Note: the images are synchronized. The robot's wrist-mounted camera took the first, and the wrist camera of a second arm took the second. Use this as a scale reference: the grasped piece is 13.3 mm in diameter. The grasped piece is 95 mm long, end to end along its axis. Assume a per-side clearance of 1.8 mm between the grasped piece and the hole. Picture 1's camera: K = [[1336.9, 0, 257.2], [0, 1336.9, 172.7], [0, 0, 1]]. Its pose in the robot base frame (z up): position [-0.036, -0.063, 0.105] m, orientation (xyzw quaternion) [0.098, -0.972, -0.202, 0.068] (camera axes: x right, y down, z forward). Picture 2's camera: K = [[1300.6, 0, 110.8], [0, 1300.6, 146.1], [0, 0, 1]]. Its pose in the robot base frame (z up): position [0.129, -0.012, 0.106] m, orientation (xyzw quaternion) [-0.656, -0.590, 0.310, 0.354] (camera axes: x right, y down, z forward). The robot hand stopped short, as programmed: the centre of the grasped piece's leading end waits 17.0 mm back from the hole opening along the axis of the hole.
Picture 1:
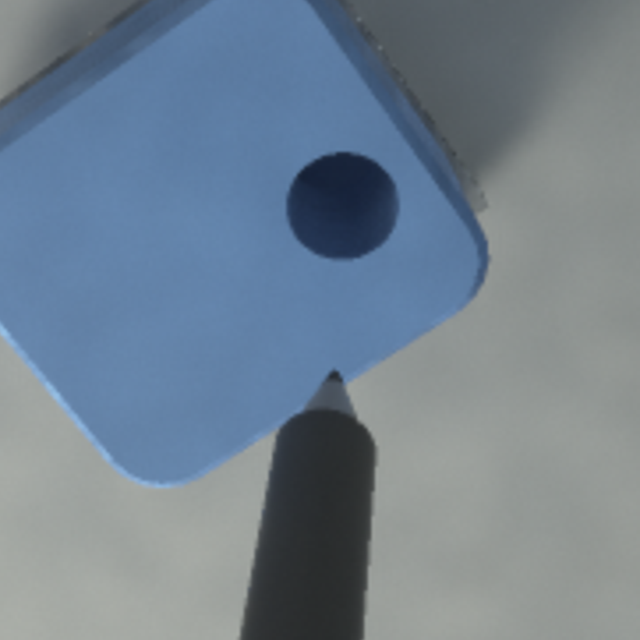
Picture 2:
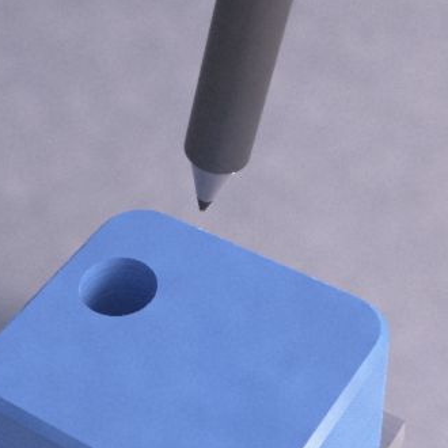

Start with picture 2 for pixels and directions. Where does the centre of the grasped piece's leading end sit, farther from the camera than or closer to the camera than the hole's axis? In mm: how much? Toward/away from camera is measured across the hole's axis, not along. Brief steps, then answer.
Picture 2: leading end at [202, 209], hole at [118, 286]
Picture 1: leading end at [334, 373], hole at [342, 206]
Let g be the gap along the axis, d the offset away from picture 2's camera, and s the offset to the right in picture 2
s ≈ 19.0 mm
In picture 2 it looks 13.8 mm out along the axis: 0.68 g + 0.73 d - 0.04 s = 13.8
In picture 1 it looks -5.6 mm across the axis (right is positive): 0.88 d - 0.48 s = -5.6
Solving: g = 17.1 mm, d = 4.0 mm
=> 4.0 mm farther
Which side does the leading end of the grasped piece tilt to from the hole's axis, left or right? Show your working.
Leading end at [202, 209]
50 mm back along its center line: [248, 23]
If it were straight, that would be at [192, 12]
The difference has a component of 54.2 px right
At about 5.54 px/mm, that's 54.2 / 5.54 = 9.8 mm
Its rear end leans asin(9.8 / 50) = 11° that way, so its leading end points left
=> left
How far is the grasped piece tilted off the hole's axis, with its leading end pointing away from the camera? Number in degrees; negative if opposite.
+4
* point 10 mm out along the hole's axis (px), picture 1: [347, 228]
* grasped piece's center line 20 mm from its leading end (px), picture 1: [323, 463]
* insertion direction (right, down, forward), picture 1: [0.00, -0.29, 0.96]
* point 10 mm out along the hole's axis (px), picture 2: [114, 253]
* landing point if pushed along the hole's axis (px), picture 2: [205, 265]
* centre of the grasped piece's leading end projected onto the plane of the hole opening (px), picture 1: [328, 326]
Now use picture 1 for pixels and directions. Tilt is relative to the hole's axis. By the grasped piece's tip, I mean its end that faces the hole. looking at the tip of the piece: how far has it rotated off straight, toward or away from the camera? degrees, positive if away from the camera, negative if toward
-8°
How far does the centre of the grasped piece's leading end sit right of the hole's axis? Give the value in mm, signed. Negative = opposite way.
-4.9
